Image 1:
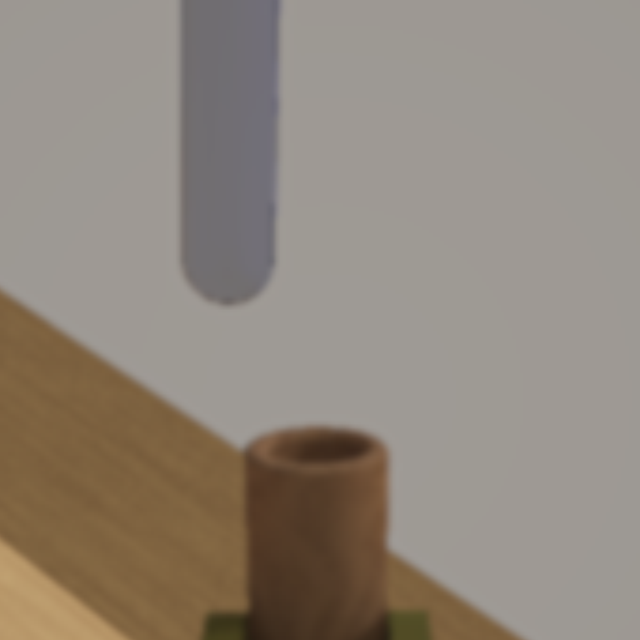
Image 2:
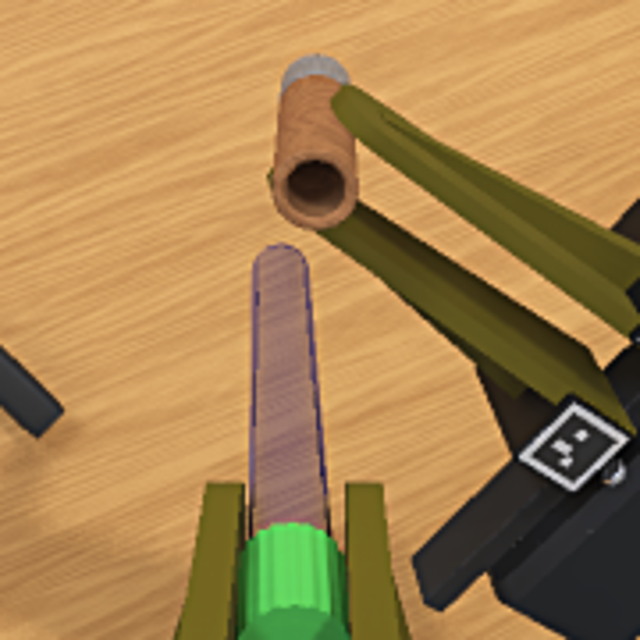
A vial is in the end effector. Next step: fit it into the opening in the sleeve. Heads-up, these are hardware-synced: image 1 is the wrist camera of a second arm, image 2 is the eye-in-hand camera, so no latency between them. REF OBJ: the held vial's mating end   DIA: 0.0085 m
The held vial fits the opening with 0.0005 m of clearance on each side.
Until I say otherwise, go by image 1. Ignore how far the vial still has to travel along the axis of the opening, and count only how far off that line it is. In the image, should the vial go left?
No
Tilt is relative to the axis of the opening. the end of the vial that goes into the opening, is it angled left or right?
left
